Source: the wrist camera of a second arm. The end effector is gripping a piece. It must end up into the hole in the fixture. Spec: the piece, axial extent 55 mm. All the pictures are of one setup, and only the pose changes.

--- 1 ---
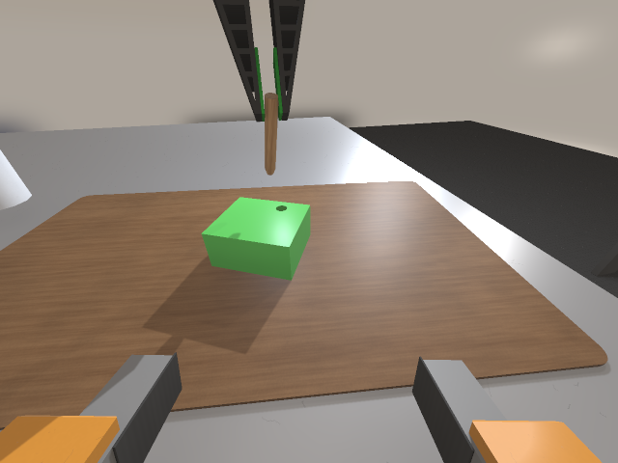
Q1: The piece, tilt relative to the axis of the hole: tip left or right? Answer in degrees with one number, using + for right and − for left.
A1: -6

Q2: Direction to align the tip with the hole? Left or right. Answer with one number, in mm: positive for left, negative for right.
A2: -5.9

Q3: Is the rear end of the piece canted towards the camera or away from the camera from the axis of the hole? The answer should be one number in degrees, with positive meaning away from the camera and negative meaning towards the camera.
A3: -19

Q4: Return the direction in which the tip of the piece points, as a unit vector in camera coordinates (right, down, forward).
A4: [-0.14, 0.61, 0.78]

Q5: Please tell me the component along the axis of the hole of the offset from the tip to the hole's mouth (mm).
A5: 24.7 mm

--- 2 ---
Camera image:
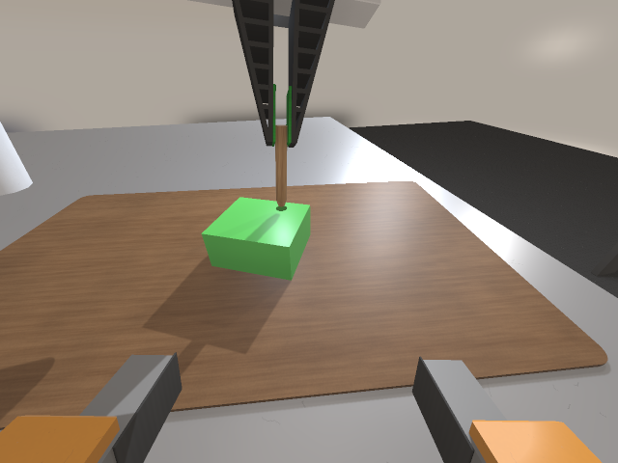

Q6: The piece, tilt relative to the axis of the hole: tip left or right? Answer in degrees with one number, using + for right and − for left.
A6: -4

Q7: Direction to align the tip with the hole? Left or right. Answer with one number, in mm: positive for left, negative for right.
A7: 0.1

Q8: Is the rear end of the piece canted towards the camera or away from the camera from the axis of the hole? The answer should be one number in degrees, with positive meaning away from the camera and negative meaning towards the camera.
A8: 6

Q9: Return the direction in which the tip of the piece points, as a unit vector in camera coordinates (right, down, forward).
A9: [-0.05, 0.88, 0.46]

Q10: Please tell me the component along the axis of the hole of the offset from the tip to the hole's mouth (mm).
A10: 4.4 mm

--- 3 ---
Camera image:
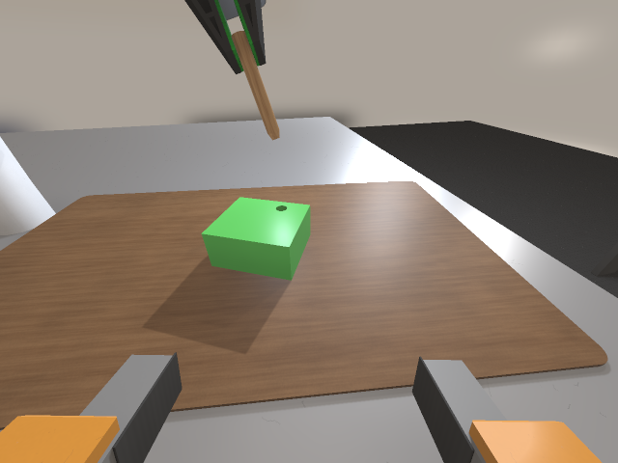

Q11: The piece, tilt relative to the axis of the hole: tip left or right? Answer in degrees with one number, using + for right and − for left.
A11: 16

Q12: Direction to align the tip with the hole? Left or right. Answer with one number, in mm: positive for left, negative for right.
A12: 0.3

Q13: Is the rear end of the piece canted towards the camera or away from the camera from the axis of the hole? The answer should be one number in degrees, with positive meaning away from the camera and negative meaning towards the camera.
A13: 13

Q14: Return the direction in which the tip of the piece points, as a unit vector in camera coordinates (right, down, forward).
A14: [0.32, 0.87, 0.37]

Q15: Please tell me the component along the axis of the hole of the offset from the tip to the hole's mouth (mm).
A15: 52.7 mm

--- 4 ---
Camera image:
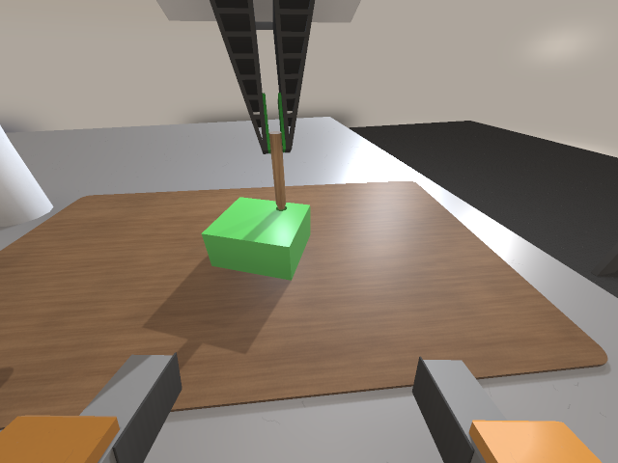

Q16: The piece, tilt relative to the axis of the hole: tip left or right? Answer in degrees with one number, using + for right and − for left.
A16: 0

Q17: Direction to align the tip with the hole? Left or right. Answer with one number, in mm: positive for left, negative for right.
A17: 0.0

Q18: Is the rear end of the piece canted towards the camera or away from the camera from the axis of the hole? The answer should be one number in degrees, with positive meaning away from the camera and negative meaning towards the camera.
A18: 0

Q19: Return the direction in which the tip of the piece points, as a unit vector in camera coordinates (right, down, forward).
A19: [0.01, 0.83, 0.56]

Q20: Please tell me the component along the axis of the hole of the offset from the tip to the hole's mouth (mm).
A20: 0.1 mm

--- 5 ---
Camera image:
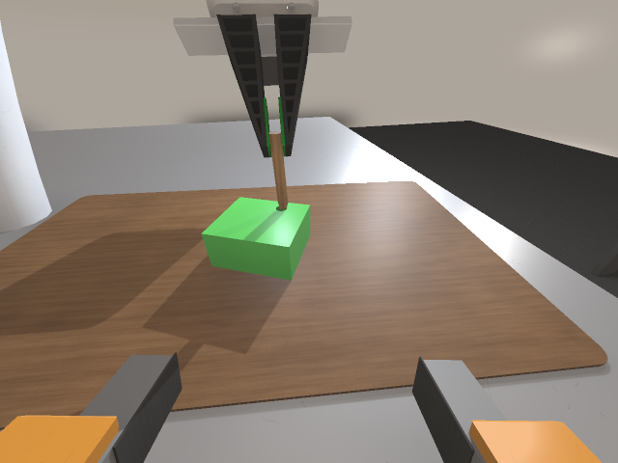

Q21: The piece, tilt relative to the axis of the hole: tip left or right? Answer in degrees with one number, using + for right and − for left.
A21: 2

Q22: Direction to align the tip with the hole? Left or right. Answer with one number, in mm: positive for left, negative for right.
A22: 1.7

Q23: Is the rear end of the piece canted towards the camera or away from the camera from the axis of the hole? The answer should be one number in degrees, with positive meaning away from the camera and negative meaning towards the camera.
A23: 0

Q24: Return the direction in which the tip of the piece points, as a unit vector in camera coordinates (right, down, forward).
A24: [0.04, 0.82, 0.57]

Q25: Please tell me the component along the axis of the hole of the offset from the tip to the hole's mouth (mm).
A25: 0.2 mm
